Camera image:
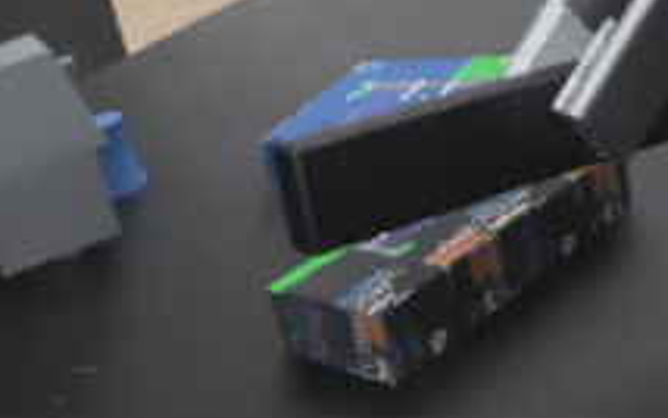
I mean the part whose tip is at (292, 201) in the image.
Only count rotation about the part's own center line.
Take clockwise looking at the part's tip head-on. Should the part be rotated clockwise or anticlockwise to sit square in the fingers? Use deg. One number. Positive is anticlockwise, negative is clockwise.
-11.0
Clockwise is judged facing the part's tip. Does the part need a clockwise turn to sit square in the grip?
yes
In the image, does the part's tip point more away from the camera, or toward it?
toward
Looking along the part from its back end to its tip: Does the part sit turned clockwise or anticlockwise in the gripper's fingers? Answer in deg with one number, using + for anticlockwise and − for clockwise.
-11.0
